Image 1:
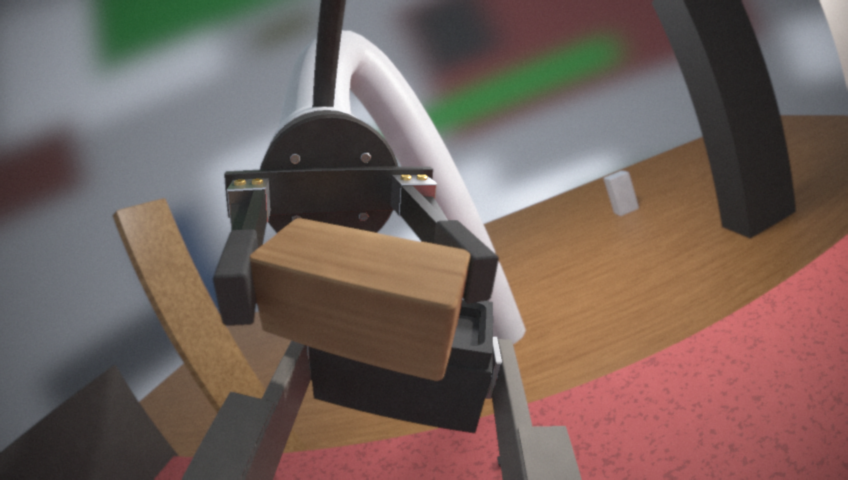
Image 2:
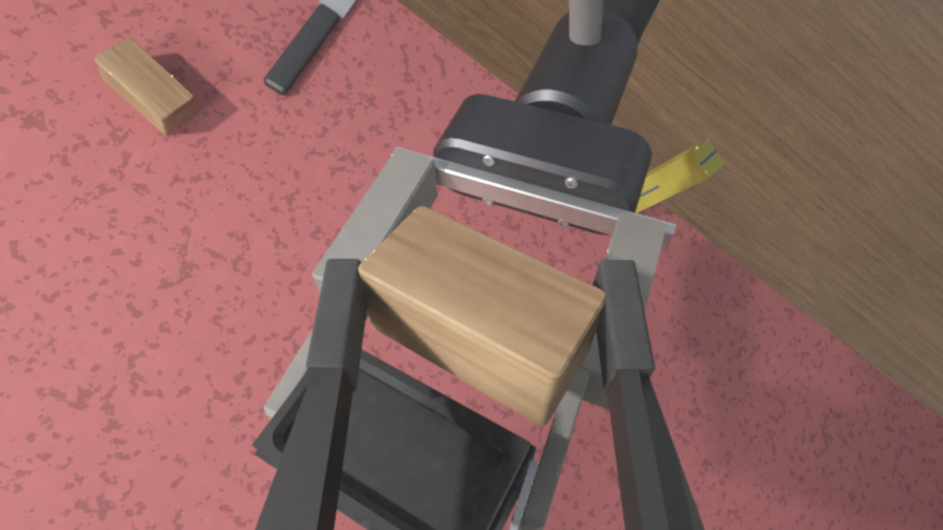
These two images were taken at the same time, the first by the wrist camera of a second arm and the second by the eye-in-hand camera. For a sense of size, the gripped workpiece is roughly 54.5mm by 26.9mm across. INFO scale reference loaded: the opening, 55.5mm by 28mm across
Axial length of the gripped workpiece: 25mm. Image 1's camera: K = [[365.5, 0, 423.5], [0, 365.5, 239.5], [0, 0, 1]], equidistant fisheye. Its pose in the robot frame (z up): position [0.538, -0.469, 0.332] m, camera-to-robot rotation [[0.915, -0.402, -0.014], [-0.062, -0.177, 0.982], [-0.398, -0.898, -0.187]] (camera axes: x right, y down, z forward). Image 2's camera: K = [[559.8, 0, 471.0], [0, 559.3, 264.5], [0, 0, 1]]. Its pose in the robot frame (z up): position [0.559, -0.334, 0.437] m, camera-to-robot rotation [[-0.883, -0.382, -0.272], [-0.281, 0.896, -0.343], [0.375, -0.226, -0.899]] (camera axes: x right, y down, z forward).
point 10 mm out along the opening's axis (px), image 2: [383, 433]
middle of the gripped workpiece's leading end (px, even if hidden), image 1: [360, 327]
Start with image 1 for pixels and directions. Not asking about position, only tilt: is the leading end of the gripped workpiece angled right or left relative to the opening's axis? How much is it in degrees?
1° right
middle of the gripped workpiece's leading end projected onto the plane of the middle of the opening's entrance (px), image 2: [479, 354]
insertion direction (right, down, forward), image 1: [-0.10, 0.94, 0.34]
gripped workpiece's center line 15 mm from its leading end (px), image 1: [360, 286]
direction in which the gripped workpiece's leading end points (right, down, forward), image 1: [-0.09, 0.88, 0.47]
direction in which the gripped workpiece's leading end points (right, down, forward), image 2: [-0.01, 0.64, 0.77]
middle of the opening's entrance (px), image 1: [409, 311]
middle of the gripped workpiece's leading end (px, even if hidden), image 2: [478, 337]
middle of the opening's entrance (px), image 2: [389, 443]
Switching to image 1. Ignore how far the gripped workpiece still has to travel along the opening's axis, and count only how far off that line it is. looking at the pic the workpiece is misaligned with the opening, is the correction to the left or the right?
to the right
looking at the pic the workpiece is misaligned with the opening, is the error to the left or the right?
to the left
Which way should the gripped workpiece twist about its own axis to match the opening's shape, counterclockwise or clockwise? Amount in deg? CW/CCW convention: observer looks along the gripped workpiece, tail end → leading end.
3° counterclockwise
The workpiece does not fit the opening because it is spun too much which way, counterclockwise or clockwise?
clockwise
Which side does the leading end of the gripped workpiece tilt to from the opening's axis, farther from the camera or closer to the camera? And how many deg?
8° farther
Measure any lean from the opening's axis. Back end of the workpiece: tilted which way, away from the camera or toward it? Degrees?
Toward the camera, 8°
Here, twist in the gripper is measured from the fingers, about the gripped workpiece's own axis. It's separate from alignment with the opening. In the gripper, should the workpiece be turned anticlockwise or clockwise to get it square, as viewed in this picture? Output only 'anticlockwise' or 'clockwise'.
anticlockwise
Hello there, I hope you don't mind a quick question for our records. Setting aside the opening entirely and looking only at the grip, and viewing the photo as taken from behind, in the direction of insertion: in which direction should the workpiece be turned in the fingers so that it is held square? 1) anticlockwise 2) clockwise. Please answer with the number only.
1
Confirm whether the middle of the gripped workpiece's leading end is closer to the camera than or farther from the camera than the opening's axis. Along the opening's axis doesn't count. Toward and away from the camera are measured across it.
closer
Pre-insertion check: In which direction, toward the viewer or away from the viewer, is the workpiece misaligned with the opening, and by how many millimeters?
Toward the viewer, 30.9 mm
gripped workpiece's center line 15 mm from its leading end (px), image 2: [479, 305]
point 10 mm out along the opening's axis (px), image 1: [411, 288]
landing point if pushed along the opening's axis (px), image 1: [360, 358]
